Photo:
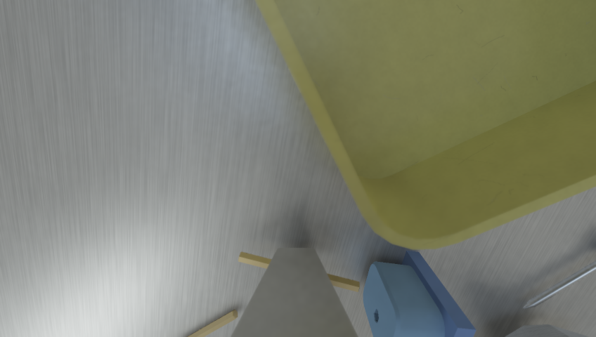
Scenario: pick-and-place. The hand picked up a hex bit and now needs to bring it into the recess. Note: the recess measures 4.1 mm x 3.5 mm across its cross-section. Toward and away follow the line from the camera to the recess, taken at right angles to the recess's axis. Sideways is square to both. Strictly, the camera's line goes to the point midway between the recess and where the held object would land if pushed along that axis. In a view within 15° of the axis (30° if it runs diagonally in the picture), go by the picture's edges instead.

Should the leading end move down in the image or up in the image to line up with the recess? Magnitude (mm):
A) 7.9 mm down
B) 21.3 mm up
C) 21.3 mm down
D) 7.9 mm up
A

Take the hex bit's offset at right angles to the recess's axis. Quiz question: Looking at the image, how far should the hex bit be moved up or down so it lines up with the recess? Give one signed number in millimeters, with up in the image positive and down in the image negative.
-7.9 mm

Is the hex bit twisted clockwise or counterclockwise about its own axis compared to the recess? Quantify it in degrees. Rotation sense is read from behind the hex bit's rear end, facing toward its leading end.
Unclear from this view: somewhere between 25 degrees clockwise and 13 degrees counterclockwise. I'd look again from closer, or from another side.

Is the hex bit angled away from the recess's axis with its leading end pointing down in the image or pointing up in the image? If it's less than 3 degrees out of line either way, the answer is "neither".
Down
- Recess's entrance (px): (376, 315)
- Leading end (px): (358, 286)
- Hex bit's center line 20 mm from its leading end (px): (302, 272)
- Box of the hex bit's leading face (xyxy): [357, 281, 360, 292]
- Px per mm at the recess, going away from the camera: 1.2
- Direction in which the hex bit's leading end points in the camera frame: [0.97, 0.23, -0.03]
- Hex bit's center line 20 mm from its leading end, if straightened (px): (301, 279)
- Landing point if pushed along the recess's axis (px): (376, 288)
